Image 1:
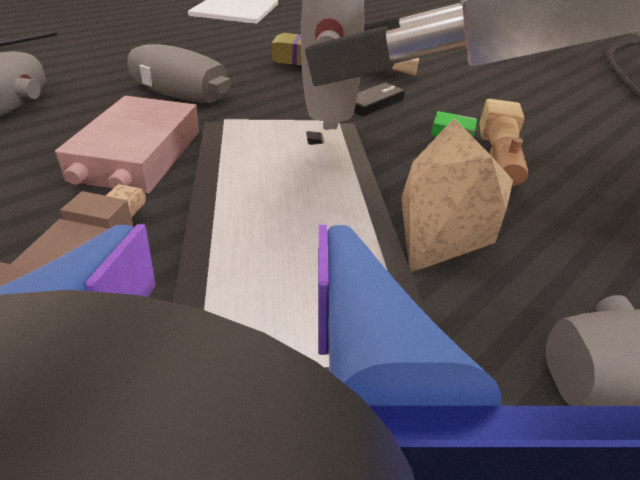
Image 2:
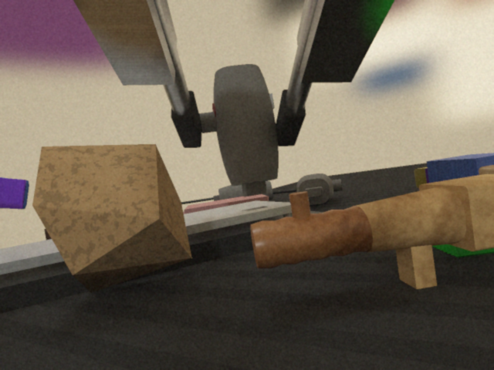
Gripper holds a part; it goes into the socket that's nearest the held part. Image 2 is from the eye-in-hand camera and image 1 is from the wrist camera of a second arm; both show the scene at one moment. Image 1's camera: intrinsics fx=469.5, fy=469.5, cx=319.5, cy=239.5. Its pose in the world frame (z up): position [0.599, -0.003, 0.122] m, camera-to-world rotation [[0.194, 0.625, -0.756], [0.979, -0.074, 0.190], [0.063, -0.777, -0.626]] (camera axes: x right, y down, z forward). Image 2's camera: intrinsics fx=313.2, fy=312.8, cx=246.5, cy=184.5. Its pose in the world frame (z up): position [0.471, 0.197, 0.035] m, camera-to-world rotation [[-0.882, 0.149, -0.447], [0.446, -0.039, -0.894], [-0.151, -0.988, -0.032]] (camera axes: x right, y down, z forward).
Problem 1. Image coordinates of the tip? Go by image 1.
(331, 124)

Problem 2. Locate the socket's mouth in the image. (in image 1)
(315, 137)

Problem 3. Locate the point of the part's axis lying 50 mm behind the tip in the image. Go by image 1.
(333, 12)

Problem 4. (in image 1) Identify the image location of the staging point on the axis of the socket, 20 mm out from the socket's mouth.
(317, 98)

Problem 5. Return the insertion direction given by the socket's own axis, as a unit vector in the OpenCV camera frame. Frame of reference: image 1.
[-0.06, 0.78, 0.63]

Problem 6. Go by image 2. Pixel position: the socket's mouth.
(255, 208)

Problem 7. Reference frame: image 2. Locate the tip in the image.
(256, 195)

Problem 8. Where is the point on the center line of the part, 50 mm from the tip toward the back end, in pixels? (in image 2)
(241, 102)

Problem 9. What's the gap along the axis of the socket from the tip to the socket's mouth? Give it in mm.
8 mm

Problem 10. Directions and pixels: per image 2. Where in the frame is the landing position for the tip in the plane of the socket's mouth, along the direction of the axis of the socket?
(258, 209)

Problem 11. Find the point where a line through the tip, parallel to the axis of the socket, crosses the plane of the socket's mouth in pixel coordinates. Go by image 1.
(330, 139)

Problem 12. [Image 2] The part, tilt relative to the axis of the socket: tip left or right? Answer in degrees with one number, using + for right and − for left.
0.4

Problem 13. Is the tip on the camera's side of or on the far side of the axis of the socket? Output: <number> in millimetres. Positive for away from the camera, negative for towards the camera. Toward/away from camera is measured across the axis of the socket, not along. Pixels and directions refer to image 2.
-7

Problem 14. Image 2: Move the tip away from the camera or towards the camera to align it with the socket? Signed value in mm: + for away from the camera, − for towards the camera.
7

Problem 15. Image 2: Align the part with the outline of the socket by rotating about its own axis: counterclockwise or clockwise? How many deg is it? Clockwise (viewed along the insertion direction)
Counterclockwise, 13.5 degrees

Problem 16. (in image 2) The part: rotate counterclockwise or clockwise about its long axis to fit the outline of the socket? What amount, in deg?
Counterclockwise, 13.5 degrees

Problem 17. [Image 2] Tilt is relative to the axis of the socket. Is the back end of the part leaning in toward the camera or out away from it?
away

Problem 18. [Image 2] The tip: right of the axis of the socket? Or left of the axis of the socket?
Right

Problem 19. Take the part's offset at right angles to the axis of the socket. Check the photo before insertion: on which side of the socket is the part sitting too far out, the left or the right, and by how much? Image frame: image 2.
The right, 2 mm
